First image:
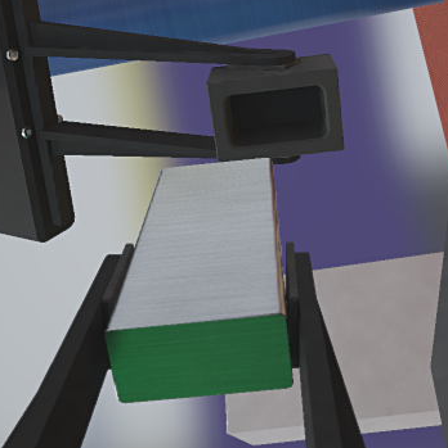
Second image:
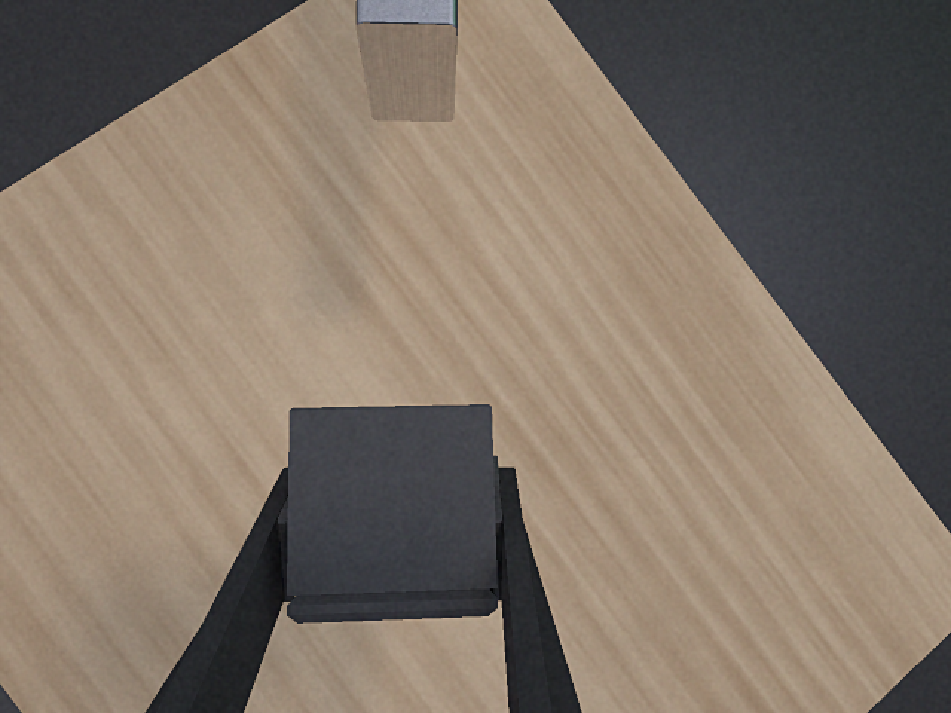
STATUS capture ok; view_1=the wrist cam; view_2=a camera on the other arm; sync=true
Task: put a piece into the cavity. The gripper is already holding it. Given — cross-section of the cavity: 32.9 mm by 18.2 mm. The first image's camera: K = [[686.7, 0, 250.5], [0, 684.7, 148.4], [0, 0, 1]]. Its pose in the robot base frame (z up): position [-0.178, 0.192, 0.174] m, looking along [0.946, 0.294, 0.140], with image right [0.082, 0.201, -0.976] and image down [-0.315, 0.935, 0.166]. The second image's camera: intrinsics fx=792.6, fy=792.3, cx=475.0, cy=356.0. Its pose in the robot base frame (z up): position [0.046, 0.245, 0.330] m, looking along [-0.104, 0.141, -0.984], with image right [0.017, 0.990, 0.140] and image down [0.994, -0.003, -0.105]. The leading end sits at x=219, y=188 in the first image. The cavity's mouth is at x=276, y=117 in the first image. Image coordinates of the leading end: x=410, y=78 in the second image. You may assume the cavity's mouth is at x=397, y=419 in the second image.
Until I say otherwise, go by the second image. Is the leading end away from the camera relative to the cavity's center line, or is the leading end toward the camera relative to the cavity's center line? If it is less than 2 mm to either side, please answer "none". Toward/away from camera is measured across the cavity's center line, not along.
toward

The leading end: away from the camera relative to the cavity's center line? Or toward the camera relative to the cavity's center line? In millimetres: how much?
toward, 16.5 mm

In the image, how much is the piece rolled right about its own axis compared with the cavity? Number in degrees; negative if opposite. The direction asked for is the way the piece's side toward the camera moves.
-1

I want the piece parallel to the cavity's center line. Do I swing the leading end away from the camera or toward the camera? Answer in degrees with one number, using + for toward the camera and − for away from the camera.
-1

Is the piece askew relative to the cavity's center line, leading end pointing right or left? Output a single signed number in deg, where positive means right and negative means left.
-1

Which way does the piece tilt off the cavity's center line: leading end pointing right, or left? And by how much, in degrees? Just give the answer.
left, 1 degree

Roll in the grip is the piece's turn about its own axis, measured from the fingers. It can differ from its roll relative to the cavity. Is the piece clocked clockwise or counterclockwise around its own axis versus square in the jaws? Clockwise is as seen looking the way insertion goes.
counterclockwise
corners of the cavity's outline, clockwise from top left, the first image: x=223, y=96, x=323, y=85, x=328, y=137, x=231, y=148
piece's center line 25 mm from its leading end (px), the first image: x=214, y=229
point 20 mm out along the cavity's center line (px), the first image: x=277, y=134
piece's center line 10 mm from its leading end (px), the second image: x=410, y=21
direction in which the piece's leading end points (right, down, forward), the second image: [0.00, 0.98, -0.19]
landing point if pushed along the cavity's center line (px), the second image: x=414, y=409
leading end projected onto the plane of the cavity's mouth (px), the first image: x=228, y=132
